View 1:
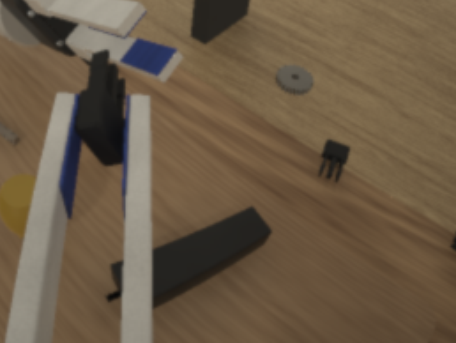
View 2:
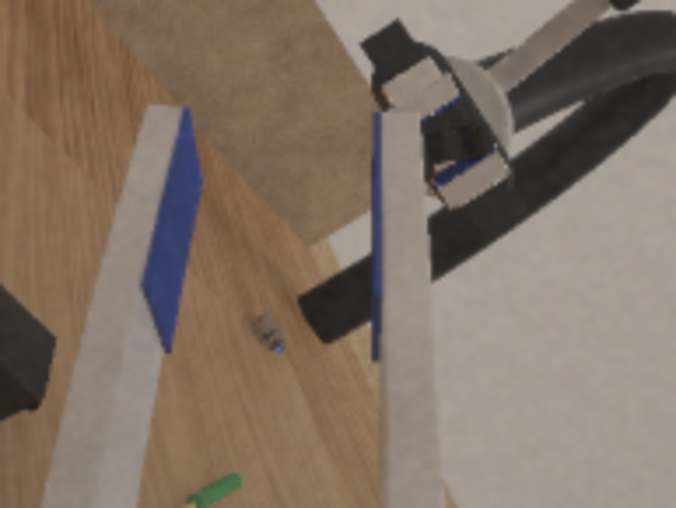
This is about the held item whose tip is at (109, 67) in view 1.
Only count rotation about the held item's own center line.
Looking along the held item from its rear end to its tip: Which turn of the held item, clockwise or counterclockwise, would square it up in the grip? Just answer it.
Clockwise
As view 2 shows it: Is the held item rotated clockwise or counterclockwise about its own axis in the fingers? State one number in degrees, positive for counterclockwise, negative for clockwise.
-22
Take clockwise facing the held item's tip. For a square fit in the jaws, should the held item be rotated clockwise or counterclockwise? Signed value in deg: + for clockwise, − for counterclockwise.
-22
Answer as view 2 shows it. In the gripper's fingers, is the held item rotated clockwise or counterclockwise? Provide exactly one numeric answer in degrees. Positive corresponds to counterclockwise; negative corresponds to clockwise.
-22
